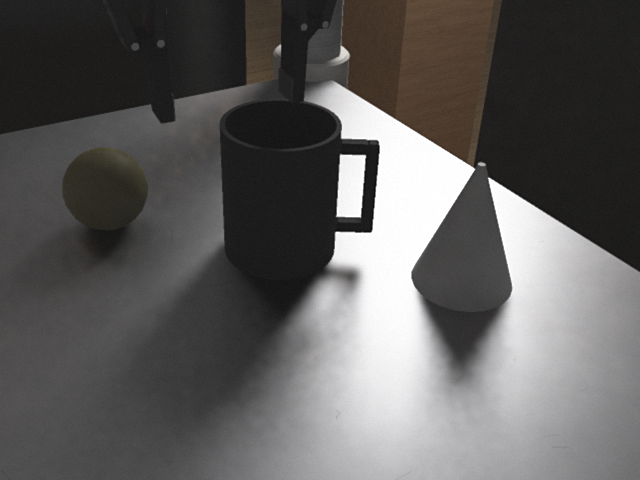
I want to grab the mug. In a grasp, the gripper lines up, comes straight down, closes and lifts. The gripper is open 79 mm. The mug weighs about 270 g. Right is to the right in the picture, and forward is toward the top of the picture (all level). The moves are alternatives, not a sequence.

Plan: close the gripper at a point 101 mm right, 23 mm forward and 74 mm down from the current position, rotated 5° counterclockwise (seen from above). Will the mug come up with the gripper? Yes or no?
No

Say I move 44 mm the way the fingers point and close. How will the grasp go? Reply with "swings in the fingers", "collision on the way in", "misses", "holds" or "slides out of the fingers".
holds

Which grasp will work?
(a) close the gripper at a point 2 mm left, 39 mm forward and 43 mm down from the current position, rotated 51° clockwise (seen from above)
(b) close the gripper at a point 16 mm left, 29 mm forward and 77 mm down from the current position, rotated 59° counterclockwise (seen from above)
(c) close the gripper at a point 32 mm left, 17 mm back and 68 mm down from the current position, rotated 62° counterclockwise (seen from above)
(a)
